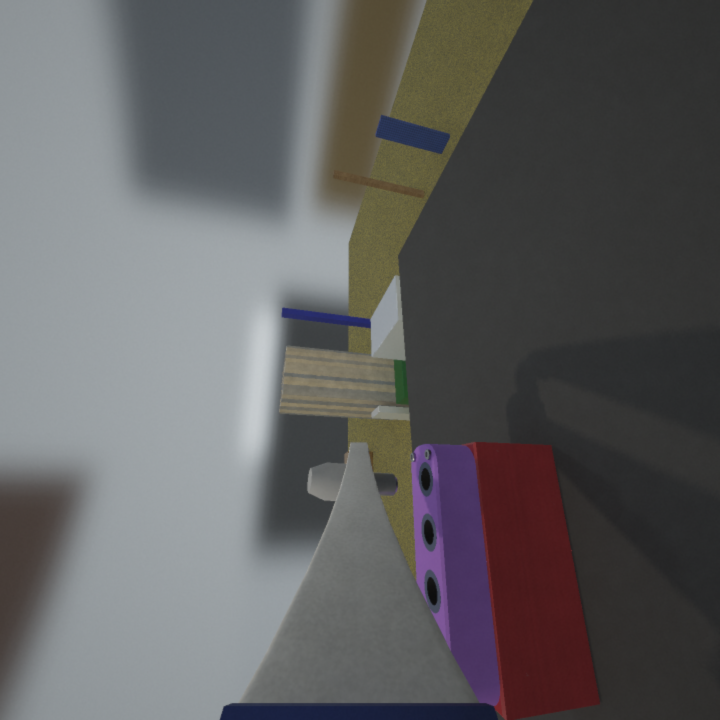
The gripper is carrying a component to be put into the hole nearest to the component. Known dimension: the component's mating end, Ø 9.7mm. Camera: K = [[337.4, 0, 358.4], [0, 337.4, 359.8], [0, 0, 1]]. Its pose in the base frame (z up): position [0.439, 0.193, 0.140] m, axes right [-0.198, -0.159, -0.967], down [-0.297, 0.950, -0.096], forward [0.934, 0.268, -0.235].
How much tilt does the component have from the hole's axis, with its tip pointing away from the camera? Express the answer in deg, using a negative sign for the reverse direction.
2
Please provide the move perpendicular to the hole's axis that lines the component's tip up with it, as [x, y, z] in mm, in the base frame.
[4.1, -0.3, 0.0]
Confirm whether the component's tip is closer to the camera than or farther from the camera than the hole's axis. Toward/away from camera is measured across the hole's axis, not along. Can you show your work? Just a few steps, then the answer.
Tip at (395, 484), hole at (425, 479)
Gap along the axis ≈ 16.6 mm
Pushed straight in, it lands at (428, 485)
Its miss has a component of 2.9 px closer to the camera
Scale that way ≈ 0.93 px/mm
Offset = 2.9 / 0.93 = 3.1 mm
Final answer: Closer
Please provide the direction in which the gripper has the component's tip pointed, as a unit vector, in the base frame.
[0.00, 0.05, -1.00]
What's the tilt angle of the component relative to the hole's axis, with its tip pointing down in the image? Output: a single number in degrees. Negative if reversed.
2
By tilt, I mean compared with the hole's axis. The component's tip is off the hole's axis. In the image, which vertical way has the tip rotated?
Down
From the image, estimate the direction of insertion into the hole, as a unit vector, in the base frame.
[0.00, 0.00, -1.00]
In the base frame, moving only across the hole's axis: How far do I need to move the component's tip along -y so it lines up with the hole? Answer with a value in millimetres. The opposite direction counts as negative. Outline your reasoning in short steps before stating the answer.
Move down in the image ≈ -2.7 mm, along [-0.59, 0.81, 0.00]
Move farther from the camera ≈ 3.1 mm, along [0.81, 0.59, 0.00]
y: -2.7 × 0.81 + 3.1 × 0.59 = -0.4 mm
Final answer: 0.4
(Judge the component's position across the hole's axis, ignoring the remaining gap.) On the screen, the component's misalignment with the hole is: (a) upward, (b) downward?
(b) downward
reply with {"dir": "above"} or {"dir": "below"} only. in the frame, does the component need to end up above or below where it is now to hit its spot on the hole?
{"dir": "above"}
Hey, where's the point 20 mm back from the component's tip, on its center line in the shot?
(352, 482)
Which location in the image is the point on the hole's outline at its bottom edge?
(426, 490)
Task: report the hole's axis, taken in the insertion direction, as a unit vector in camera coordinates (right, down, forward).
[0.97, 0.10, 0.23]
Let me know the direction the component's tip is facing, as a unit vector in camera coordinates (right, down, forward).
[0.96, 0.14, 0.25]
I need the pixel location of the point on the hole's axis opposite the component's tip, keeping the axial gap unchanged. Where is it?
(392, 478)
